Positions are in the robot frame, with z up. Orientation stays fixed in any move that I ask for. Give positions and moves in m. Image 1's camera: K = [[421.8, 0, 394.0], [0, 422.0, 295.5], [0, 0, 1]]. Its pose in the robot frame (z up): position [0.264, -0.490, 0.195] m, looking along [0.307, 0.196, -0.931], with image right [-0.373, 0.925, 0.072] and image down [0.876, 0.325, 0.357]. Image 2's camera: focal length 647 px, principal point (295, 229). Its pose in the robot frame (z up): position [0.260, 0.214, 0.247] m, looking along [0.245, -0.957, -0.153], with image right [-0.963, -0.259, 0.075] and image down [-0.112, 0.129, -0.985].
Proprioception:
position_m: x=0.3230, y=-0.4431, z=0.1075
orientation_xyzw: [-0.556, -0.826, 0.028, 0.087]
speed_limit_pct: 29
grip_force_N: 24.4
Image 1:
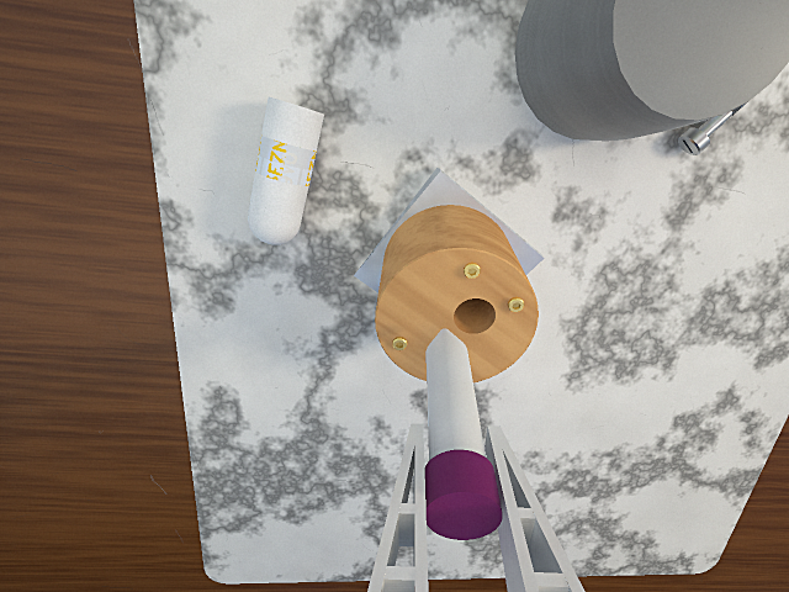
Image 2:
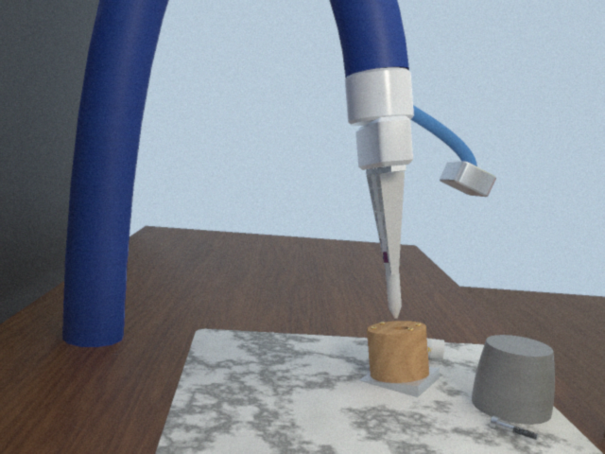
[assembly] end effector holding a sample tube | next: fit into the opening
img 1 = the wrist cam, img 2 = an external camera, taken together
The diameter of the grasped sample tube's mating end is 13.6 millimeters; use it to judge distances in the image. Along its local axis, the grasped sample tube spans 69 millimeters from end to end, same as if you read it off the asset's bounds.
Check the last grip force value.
24.4 N
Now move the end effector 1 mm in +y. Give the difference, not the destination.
x=0.0000, y=0.0010, z=0.0000
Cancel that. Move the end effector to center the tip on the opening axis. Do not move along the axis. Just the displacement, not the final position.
x=-0.0057, y=0.0099, z=0.0015
